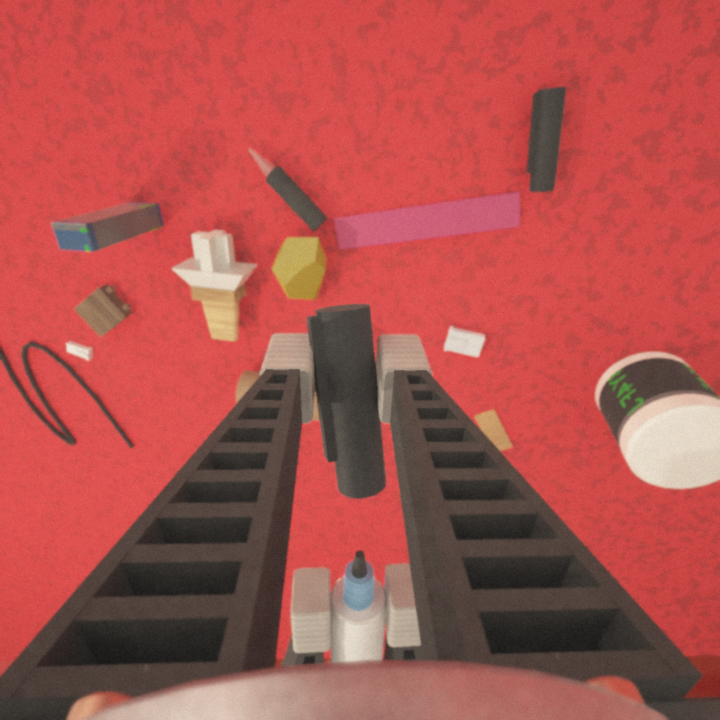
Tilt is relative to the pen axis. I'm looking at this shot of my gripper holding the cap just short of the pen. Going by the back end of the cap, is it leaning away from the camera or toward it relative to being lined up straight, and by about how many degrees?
Away from the camera, 11°
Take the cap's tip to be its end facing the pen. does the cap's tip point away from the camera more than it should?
no
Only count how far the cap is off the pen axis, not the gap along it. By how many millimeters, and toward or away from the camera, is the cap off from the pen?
1.4 mm away from the camera.
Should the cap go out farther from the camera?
No
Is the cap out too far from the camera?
Yes
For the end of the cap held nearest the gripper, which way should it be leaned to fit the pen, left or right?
right
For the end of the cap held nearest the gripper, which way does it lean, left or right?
left
